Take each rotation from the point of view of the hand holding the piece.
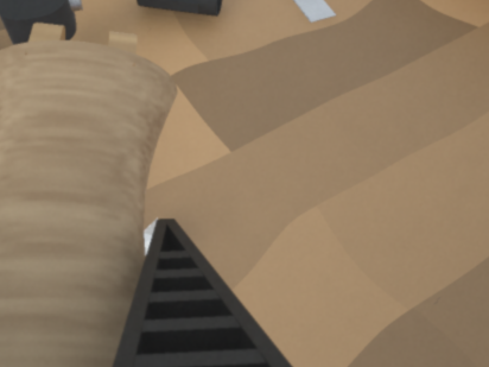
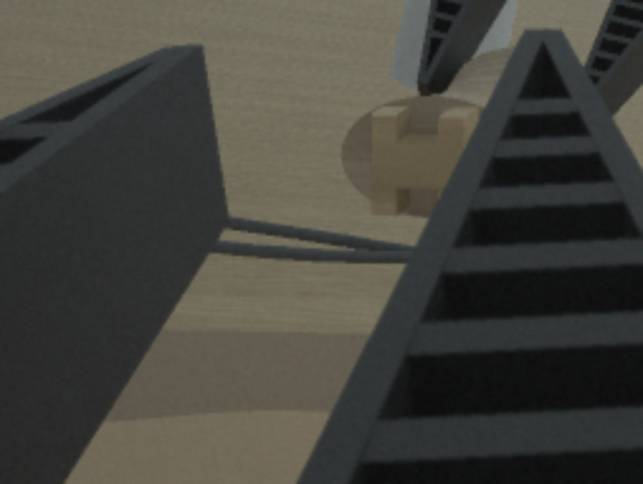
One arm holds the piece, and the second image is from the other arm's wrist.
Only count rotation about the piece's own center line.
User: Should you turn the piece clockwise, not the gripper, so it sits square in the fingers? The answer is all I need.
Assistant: no
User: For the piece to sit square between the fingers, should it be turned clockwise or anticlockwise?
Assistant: anticlockwise
